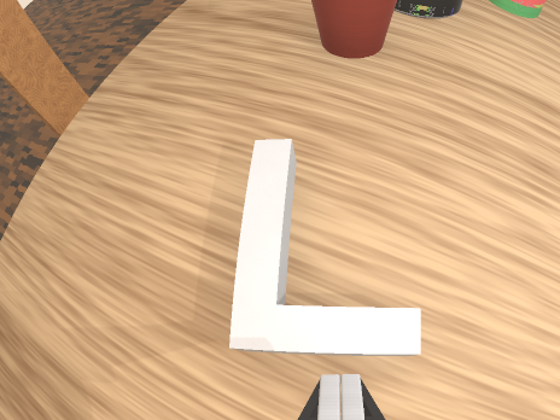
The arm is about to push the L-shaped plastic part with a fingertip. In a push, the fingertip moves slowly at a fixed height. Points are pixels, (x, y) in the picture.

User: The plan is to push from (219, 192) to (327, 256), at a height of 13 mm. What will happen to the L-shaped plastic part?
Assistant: It slides, and turns clockwise by about 25° (seen from above).
